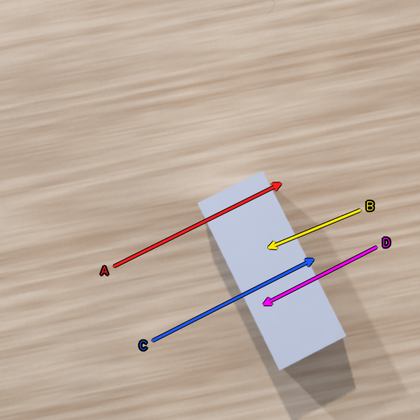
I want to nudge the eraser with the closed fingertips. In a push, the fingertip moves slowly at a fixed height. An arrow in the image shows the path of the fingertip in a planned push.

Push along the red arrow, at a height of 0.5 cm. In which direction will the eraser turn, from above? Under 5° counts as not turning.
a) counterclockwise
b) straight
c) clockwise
c
